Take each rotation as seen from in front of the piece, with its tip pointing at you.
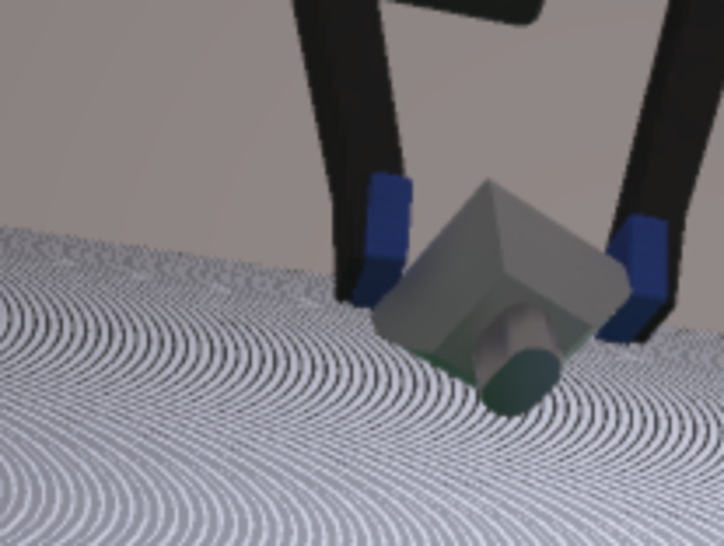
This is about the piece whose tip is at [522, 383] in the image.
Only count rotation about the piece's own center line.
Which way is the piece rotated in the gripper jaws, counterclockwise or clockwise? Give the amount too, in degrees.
25.8 deg clockwise
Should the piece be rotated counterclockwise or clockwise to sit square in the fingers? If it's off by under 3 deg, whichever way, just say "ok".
Counterclockwise
